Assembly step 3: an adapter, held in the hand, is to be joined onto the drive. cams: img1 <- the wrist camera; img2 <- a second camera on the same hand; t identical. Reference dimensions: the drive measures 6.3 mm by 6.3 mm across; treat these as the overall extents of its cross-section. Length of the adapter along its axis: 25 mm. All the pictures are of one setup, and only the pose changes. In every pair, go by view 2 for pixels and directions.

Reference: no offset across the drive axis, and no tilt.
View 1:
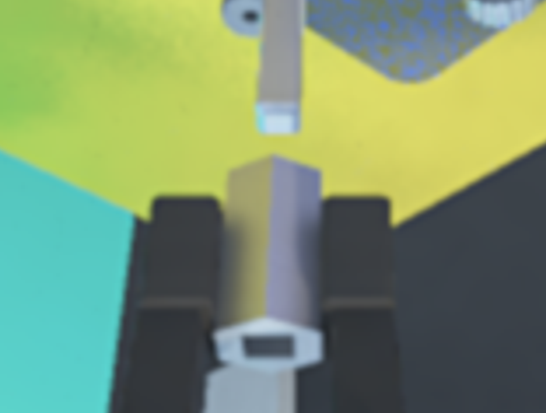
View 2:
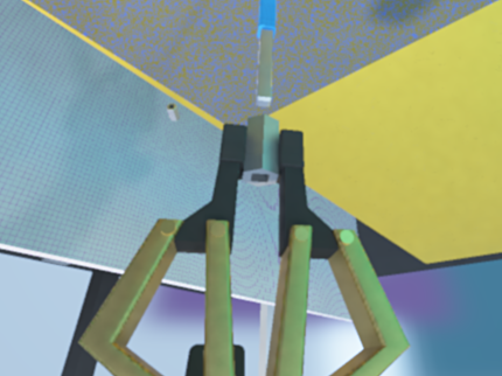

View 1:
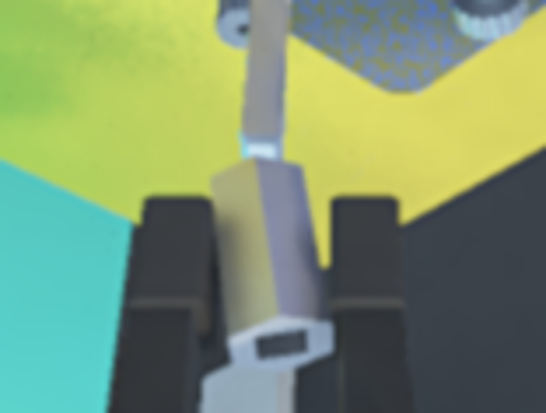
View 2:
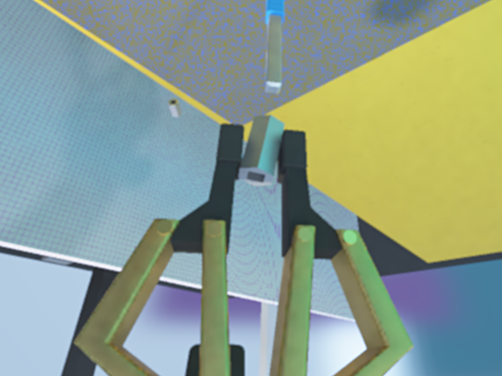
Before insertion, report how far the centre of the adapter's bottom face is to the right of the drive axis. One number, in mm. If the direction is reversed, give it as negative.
-1.5
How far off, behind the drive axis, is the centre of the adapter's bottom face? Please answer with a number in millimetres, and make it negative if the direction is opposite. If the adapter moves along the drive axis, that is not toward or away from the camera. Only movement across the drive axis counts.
8.5
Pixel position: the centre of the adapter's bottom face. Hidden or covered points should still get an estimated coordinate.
(268, 124)
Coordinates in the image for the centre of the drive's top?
(273, 89)
